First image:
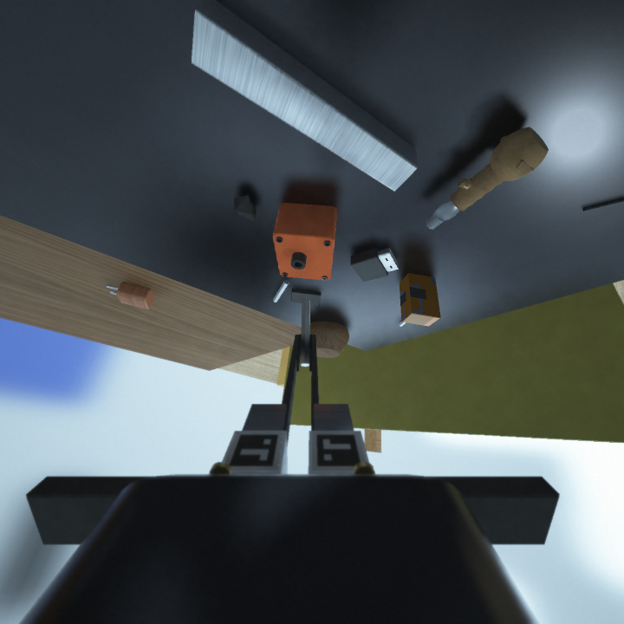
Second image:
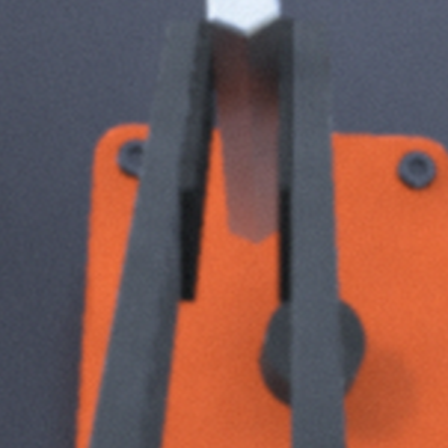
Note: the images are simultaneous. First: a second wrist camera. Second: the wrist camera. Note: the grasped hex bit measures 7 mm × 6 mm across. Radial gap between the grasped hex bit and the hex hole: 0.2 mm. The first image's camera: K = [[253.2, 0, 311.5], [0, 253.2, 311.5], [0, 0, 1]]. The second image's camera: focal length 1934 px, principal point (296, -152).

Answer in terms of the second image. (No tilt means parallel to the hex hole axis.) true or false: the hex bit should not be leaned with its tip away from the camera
true
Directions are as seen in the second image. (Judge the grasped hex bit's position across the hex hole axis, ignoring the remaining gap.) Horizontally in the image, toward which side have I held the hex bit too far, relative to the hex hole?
The left.
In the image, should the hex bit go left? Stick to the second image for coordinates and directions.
No
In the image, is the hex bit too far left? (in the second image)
Yes
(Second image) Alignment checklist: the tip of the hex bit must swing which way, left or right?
left
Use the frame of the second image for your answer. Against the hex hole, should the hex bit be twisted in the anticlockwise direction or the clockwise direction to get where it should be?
clockwise
